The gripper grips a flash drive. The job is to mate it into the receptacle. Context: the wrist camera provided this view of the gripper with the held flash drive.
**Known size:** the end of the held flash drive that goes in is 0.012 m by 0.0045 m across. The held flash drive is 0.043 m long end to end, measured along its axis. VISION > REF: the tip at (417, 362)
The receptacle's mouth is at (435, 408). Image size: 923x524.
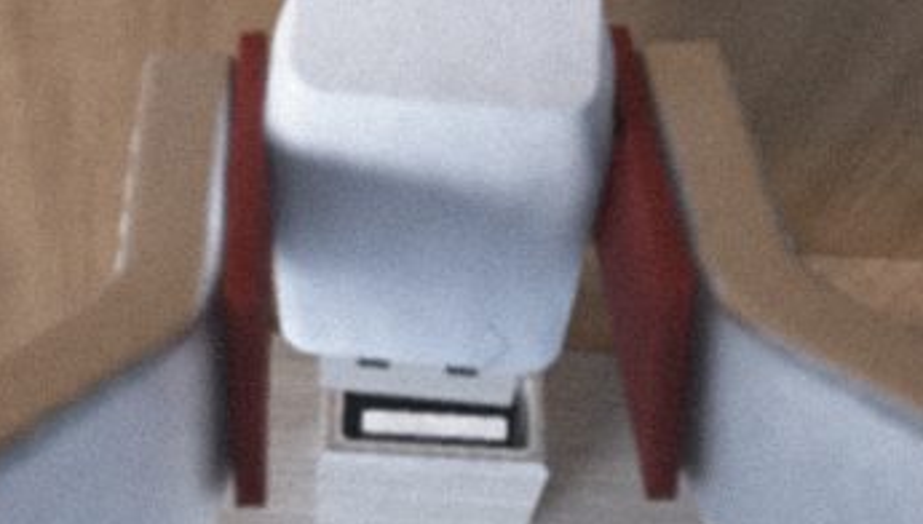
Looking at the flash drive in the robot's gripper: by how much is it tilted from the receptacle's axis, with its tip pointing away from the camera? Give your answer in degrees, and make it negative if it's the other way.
1
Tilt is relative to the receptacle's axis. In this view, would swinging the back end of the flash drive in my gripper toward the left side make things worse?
Yes
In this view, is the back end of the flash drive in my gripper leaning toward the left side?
Yes
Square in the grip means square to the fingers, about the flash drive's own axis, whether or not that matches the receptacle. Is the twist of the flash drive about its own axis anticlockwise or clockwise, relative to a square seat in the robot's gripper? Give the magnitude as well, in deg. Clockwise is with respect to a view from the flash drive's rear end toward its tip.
7 deg clockwise
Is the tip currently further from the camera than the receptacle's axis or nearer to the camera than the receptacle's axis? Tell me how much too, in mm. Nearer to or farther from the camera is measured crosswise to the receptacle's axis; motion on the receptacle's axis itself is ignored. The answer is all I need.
1.1 mm nearer
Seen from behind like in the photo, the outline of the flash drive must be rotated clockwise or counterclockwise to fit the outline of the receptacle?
counterclockwise
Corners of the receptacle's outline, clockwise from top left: (343, 365), (529, 376), (529, 451), (340, 440)
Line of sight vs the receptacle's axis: 19 deg
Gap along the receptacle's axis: 10.6 mm
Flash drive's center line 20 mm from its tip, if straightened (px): (441, 235)
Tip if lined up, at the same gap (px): (448, 352)
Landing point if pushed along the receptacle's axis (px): (407, 417)
